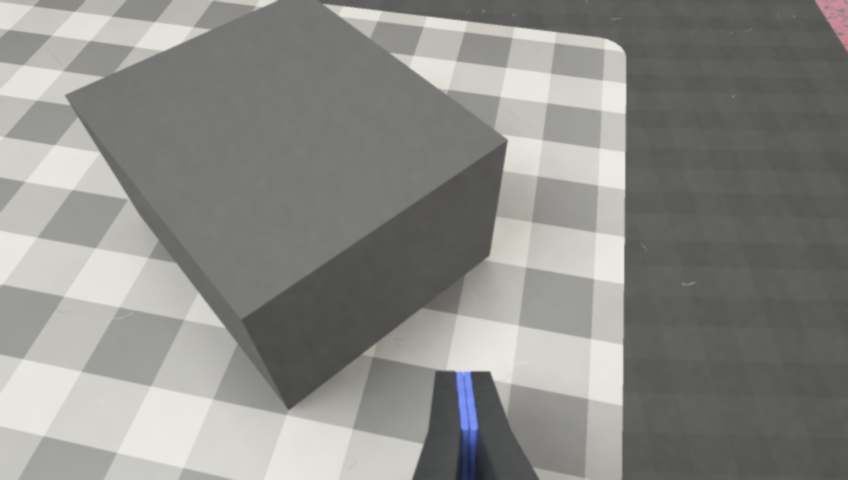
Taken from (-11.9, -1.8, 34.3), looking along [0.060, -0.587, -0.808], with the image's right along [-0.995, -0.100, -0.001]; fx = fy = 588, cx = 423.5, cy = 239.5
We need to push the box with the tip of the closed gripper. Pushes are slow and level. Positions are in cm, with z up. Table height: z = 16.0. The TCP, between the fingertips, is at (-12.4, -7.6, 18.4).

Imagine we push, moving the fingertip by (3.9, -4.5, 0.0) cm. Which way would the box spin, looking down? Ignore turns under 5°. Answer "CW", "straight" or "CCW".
straight

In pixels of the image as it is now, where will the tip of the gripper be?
(350, 261)

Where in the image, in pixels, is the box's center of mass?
(296, 182)

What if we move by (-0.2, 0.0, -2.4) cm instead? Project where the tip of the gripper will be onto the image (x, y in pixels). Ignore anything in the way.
(465, 438)

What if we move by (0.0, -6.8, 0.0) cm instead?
(474, 216)

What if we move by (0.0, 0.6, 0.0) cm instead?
(460, 432)
